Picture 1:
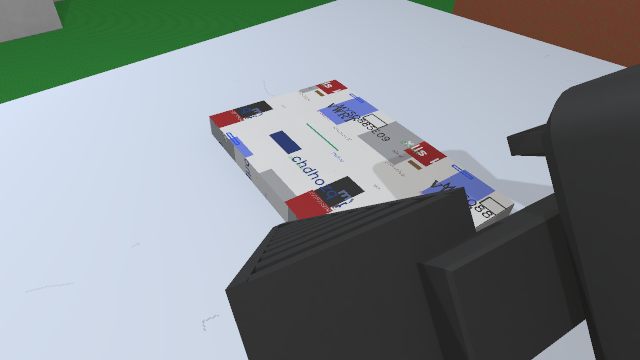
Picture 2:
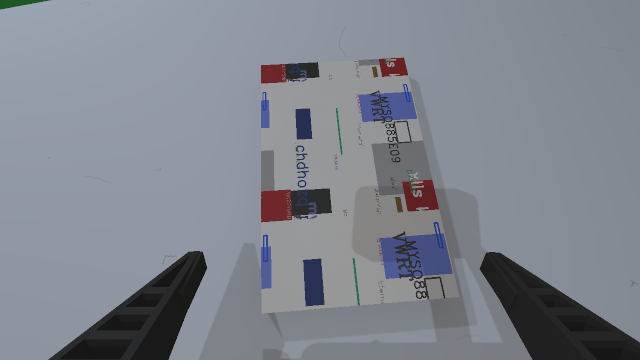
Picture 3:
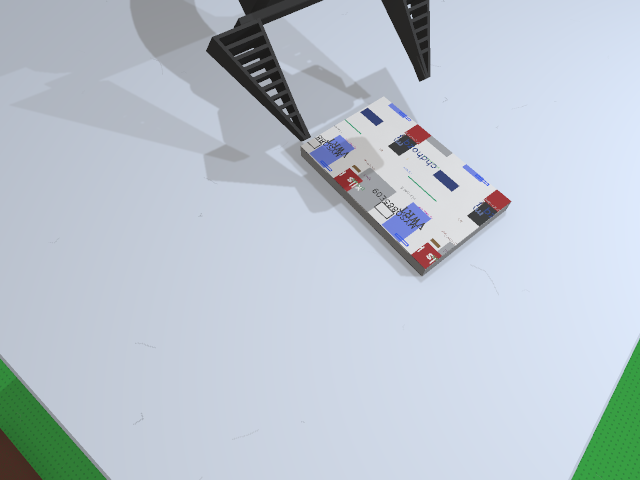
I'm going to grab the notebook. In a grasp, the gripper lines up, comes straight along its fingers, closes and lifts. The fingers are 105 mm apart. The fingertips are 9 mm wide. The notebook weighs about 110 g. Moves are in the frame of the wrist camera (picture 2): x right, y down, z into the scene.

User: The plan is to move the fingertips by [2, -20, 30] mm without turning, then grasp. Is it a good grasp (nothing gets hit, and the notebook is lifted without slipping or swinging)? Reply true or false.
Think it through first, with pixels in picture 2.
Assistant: Open fingertips: [234, 201] and [449, 202]
Their height above the table: 12 mm
Way in: clear.
The fingers overlap it by 5 mm from their tips.
Width at the pads: 85 mm
Once gripped, the pads press on it about 5° from head-on.
Weight: about 110 g
Center of mass: [344, 167]
The pads can hold that.
Answer: true

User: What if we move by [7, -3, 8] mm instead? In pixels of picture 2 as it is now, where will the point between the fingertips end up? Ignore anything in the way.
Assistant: [360, 246]

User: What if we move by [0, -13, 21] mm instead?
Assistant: [340, 217]
